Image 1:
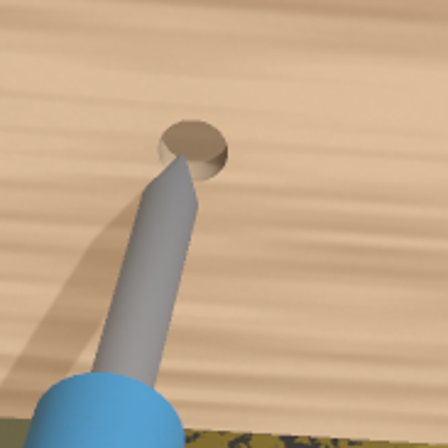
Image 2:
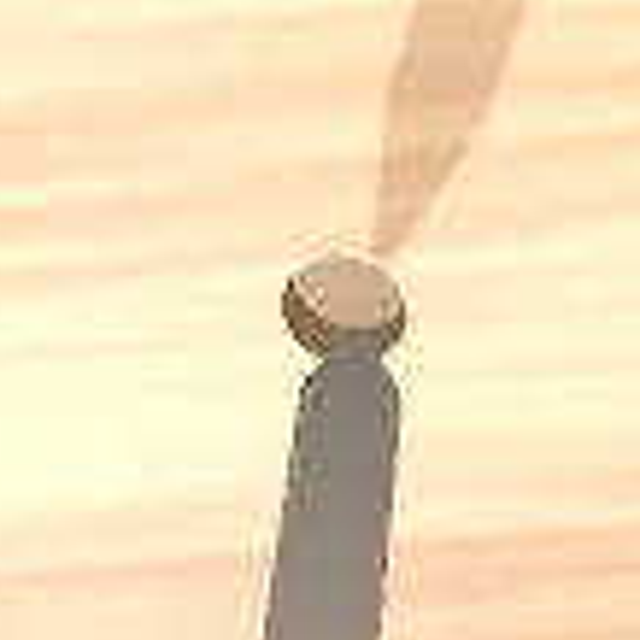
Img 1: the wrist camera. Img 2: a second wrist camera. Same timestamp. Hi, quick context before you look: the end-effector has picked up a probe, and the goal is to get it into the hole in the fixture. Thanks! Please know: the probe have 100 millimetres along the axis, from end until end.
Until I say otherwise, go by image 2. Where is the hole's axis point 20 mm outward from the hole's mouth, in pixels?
(290, 530)

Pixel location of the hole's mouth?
(344, 311)

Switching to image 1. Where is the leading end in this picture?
(181, 158)

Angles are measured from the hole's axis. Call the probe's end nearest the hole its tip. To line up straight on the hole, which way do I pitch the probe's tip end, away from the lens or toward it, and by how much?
Away from the lens, 3°

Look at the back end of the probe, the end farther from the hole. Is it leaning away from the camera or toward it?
Away

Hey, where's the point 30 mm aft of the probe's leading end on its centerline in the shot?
(128, 356)

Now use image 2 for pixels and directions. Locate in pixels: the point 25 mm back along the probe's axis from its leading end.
(327, 591)

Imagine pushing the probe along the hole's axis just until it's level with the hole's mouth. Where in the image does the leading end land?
(363, 313)

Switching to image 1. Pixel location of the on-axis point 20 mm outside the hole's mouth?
(179, 267)

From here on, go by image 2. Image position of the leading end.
(359, 332)

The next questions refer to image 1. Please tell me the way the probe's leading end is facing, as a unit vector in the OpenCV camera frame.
[0.08, -0.65, 0.76]

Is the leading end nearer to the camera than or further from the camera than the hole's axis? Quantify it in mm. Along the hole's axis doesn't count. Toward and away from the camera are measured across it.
Nearer, 0.2 mm

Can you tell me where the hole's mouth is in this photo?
(193, 151)

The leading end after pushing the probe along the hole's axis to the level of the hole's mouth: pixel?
(182, 148)

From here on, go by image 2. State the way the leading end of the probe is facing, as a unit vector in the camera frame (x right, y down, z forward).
[-0.07, -0.57, 0.82]

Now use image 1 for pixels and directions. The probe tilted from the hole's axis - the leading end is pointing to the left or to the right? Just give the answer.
Right

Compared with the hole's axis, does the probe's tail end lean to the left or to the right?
Left
